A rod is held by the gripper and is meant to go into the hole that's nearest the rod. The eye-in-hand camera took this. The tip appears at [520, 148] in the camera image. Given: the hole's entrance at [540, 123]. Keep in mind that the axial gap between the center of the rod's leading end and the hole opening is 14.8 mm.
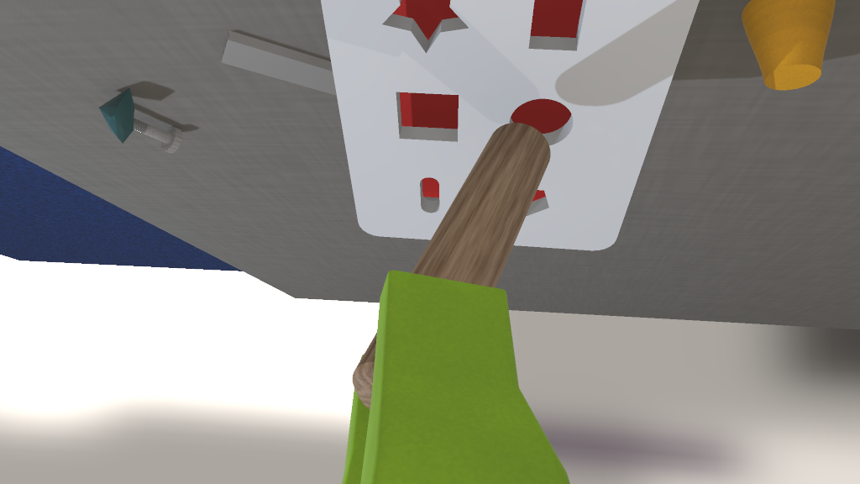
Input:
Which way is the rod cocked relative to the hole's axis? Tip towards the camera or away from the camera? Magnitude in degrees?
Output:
12.7 deg away
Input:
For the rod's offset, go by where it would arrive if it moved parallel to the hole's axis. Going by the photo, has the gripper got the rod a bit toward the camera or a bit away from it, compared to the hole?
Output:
A bit toward the camera, 3.9 mm.
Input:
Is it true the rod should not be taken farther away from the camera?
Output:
No
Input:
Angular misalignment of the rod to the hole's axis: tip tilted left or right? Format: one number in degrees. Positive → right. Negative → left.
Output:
13.9
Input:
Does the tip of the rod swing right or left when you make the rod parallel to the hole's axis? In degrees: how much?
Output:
13.9 deg left
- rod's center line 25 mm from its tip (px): [495, 198]
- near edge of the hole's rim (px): [541, 98]
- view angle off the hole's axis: 41.5 deg
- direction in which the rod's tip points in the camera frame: [0.36, -0.61, 0.71]
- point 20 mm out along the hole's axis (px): [541, 171]
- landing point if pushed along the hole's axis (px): [520, 114]
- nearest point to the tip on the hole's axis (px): [541, 158]
